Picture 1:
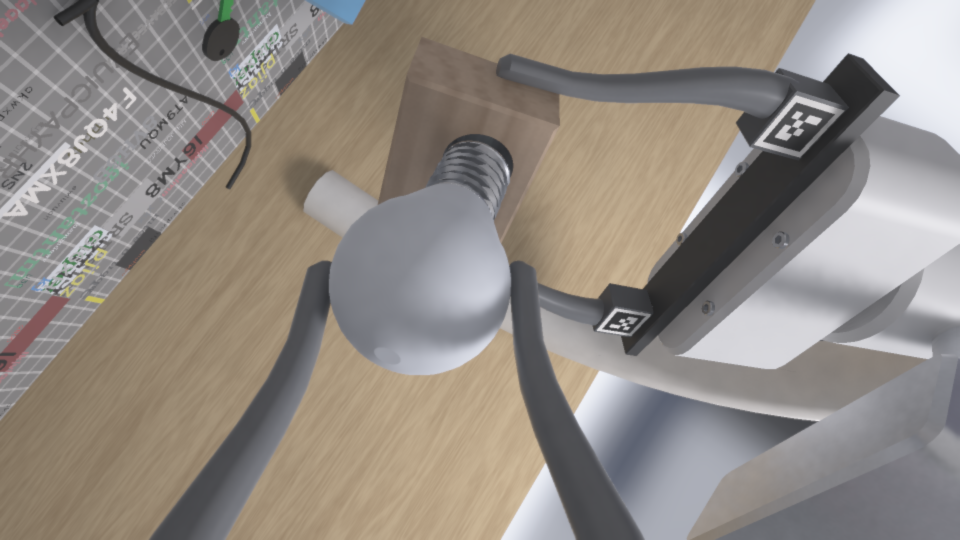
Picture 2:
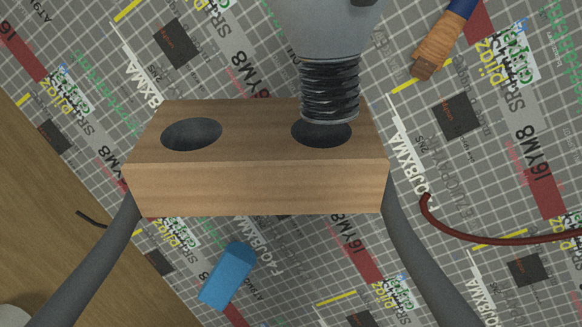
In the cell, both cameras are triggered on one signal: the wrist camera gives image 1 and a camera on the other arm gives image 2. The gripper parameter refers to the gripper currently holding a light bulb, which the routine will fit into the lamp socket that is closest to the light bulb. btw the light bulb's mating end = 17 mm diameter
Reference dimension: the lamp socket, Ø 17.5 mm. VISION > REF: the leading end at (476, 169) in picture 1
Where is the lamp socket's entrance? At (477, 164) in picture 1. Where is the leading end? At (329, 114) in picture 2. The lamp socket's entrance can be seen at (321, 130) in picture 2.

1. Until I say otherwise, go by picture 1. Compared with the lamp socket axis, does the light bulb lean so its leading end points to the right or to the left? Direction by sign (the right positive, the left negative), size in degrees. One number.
10.1
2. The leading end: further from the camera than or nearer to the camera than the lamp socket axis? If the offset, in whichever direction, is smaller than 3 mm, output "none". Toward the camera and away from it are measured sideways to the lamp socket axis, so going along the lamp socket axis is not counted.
none
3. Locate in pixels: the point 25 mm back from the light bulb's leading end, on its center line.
(442, 240)
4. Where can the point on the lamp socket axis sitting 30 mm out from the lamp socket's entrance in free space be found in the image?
(462, 252)
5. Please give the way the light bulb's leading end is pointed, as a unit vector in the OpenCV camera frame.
[0.27, -0.70, 0.66]
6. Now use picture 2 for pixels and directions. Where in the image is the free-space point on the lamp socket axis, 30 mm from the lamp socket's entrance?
(326, 19)
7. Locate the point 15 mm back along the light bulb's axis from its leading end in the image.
(328, 59)
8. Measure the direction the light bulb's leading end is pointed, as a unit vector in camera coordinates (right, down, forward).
[0.07, 0.87, 0.49]
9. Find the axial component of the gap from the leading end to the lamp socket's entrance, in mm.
4.9
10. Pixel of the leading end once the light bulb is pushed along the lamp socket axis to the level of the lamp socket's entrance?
(328, 129)
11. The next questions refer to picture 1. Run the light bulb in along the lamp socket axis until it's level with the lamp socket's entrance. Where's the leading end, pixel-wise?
(478, 157)
